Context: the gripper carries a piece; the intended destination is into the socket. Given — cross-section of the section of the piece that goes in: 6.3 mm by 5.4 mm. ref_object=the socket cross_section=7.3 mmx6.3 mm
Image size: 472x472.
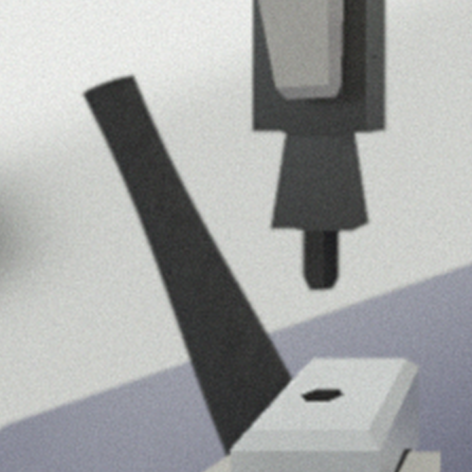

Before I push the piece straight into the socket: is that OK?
Not yet. Roll the piece 6° anticlockwise, as seen from its rear end. Then slide it straight in.
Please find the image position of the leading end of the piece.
(320, 288)
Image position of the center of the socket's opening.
(322, 395)
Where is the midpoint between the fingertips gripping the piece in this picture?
(331, 97)
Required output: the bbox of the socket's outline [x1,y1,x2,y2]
[300, 388, 344, 402]
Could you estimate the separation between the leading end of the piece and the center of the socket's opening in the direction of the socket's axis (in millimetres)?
17.2 mm
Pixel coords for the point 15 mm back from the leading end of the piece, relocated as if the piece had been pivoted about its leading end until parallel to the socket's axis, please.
(320, 195)
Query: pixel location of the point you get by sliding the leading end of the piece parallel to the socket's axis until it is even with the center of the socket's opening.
(321, 395)
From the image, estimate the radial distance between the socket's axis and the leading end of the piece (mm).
0.2 mm
